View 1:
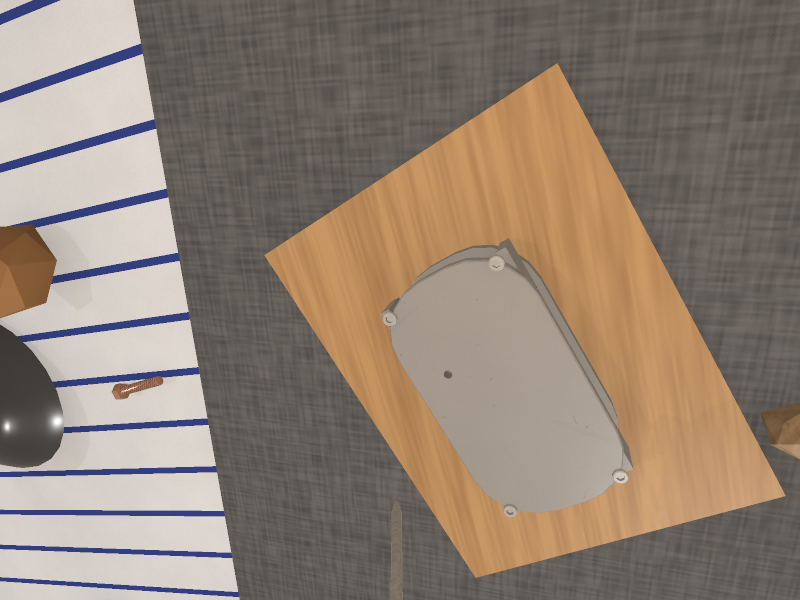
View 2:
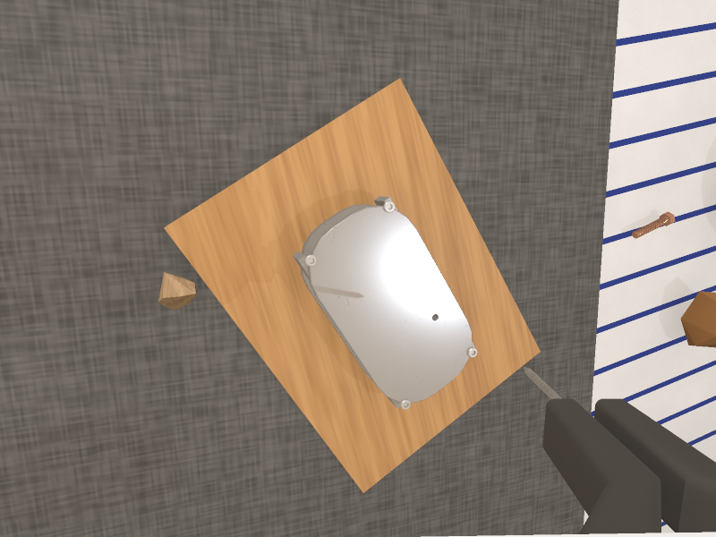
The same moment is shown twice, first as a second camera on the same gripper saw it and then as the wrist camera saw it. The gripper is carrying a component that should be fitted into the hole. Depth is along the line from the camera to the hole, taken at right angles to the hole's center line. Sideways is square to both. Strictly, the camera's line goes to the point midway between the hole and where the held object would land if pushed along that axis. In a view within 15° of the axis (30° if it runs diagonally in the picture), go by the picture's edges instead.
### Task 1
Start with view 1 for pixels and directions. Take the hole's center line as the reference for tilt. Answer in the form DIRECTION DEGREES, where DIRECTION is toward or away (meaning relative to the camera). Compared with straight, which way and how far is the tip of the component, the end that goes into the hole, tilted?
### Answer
away 5
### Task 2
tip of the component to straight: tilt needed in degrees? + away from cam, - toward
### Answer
-5°
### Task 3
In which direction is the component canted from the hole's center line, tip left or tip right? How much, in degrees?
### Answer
left, 15°
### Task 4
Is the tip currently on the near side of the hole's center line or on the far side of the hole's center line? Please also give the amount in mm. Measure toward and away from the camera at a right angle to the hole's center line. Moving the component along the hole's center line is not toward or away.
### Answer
0.0 mm
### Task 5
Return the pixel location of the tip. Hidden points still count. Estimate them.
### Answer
(396, 501)
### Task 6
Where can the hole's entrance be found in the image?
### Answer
(447, 374)
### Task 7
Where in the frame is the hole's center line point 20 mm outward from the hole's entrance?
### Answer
(434, 408)
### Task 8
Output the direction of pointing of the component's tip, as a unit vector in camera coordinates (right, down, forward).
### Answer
[0.00, -0.34, 0.94]
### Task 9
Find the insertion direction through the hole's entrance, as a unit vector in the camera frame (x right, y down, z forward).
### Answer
[0.27, -0.33, 0.91]
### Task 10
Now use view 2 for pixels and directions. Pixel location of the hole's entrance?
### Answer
(435, 317)
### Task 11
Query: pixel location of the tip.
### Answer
(524, 367)
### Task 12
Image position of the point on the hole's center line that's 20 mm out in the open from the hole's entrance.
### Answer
(460, 331)
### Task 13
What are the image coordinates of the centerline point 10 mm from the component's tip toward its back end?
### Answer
(538, 381)
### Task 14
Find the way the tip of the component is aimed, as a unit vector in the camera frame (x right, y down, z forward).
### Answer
[-0.04, -0.17, 0.98]
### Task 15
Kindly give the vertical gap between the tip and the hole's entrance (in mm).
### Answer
56.9 mm
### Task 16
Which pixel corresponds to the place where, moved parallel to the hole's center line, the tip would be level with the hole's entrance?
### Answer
(435, 317)
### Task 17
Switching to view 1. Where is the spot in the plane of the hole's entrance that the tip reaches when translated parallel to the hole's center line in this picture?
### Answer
(447, 374)
